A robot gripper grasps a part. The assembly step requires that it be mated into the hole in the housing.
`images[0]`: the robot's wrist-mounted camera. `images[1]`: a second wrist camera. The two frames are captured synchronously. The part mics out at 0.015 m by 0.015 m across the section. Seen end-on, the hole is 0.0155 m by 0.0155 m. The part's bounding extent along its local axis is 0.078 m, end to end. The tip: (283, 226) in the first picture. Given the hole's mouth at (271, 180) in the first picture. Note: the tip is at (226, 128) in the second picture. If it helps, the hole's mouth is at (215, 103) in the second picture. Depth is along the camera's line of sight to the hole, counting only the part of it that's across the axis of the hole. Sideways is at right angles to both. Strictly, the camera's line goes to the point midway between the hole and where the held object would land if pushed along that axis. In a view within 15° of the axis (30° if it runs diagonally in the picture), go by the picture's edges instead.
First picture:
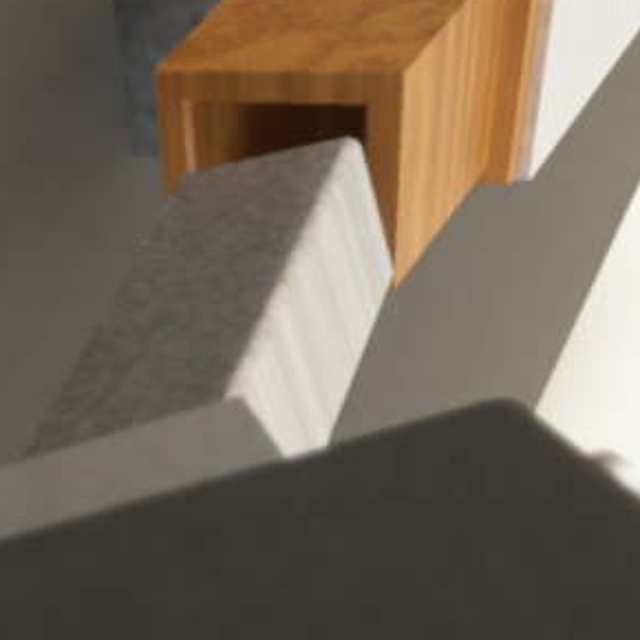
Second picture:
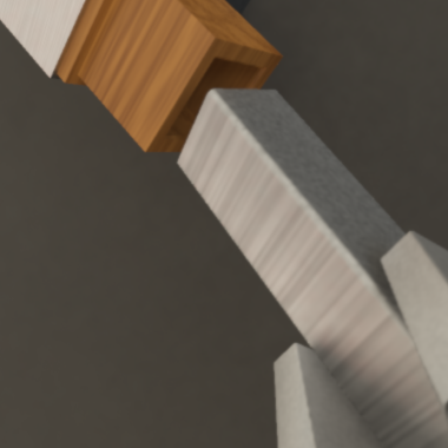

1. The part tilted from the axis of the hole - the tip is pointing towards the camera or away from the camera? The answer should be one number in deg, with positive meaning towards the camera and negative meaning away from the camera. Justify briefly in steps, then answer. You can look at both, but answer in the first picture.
Tip at (283, 226)
20 mm back along its center line: (214, 369)
If it were straight, that would be at (170, 362)
The difference has a component of 16.9 px towards the camera
At about 8.52 px/mm, that's 16.9 / 8.52 = 2.0 mm
Its tail end leans asin(2.0 / 20) = 6° that way, so its tip points away from the camera
Answer: -6
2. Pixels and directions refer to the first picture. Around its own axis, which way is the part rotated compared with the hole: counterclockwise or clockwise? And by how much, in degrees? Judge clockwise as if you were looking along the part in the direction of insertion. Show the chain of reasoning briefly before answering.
Across its tip, its midline runs from (200, 241) to (377, 210)
Matched to the hole, that would run from (197, 227) to (379, 226)
So it's rolled about 12° counterclockwise
Answer: 12 deg counterclockwise
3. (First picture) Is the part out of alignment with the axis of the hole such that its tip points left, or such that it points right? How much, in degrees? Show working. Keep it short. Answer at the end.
Tip at (283, 226)
20 mm back along its center line: (214, 369)
If it were straight, that would be at (170, 362)
The difference has a component of 37.8 px right
At about 12.27 px/mm, that's 37.8 / 12.27 = 3.1 mm
Its tail end leans asin(3.1 / 20) = 9° that way, so its tip points left
Answer: 9 deg left
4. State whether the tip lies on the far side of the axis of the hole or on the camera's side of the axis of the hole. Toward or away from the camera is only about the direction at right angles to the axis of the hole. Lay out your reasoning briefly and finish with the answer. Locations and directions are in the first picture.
The first picture: tip at (283, 226), hole at (271, 180)
The second picture: tip at (226, 128), hole at (215, 103)
Let g be the gap along the axis, d the offset away from the first picture's camera, and s the offset to the right in the first picture
s ≈ 3.6 mm
In the first picture it looks 2.5 mm out along the axis: 0.64 g + 0.76 d - 0.02 s = 2.5
In the second picture it looks -1.5 mm across the axis (right is positive): 0.97 d + 0.25 s = -1.5
Solving: g = 7.0 mm, d = -2.5 mm
Answer: Camera's side
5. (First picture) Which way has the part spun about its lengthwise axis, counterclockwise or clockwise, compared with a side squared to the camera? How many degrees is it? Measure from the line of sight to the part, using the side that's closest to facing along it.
34 deg counterclockwise
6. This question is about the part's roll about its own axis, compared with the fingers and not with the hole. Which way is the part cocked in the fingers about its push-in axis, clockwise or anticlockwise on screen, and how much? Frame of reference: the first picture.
anticlockwise, 11°
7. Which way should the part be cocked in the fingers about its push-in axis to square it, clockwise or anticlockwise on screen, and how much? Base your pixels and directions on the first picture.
clockwise, 11°
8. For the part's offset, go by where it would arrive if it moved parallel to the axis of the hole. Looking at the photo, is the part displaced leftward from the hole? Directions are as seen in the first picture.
No
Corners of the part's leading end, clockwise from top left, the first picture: (176, 175), (357, 134), (395, 280), (222, 303)
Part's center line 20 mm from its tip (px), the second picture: (294, 211)
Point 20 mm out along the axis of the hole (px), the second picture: (289, 180)
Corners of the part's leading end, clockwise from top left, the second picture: (209, 88), (279, 89), (240, 160), (175, 165)
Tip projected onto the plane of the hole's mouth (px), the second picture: (201, 101)
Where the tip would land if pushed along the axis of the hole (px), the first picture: (319, 184)
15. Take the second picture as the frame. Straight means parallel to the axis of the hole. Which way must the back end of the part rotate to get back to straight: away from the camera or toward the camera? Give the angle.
Away from the camera, 10°
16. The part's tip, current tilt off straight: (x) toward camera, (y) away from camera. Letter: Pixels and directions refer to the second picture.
y
